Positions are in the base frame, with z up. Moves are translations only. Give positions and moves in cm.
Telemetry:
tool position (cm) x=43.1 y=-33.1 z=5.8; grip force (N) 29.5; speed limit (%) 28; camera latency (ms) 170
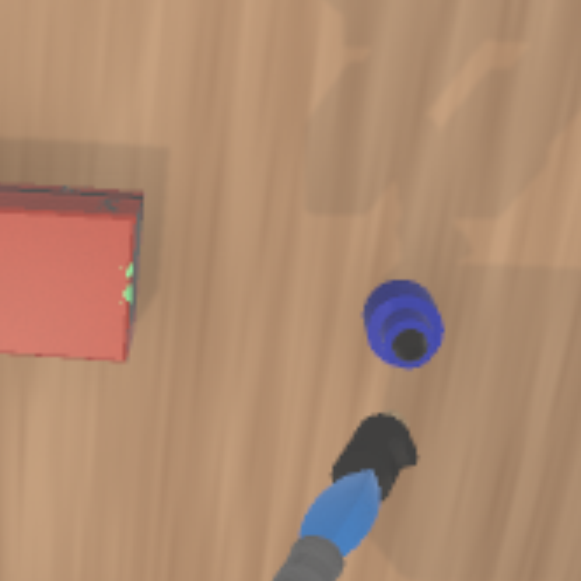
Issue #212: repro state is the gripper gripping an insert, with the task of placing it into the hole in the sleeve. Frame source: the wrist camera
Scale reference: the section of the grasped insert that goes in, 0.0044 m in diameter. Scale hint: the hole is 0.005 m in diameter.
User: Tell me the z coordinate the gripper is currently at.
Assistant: 5.8

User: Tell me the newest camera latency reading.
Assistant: 170 ms
